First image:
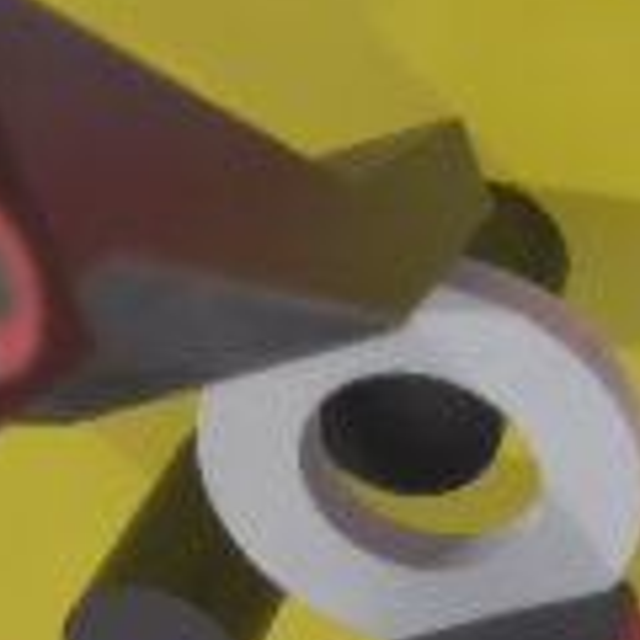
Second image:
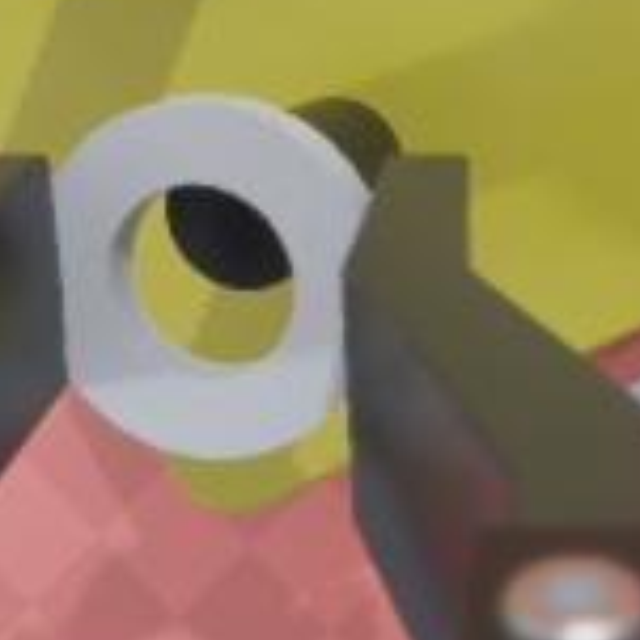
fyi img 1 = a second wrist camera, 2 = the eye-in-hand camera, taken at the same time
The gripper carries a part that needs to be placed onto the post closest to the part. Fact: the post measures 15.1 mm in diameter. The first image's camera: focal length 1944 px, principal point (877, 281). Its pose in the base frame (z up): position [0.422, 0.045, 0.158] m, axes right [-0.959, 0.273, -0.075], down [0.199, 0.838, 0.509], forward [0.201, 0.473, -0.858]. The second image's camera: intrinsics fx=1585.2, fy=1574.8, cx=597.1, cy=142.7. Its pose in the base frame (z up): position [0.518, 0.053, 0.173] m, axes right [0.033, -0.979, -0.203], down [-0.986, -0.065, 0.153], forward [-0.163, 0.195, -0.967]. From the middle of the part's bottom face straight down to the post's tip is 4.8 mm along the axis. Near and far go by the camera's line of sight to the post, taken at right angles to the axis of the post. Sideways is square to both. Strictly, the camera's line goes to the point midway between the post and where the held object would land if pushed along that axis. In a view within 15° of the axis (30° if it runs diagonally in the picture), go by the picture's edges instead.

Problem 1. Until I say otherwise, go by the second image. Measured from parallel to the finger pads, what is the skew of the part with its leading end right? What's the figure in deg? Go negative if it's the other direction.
12
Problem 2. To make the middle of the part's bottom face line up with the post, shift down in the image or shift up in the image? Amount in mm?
Up, 4.1 mm
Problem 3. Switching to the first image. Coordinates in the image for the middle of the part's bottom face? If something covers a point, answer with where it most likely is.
(437, 438)
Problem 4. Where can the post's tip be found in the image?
(402, 415)
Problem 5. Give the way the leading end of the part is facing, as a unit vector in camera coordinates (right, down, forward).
[0.07, -0.51, 0.86]
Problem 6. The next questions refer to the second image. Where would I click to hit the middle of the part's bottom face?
(222, 270)
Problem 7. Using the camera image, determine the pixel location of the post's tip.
(241, 211)
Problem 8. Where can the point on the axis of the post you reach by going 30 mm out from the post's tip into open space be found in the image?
(68, 290)
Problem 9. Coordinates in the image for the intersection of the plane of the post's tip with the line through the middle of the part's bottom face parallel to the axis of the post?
(245, 258)
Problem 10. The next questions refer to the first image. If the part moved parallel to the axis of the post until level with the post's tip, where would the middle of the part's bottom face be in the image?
(454, 400)
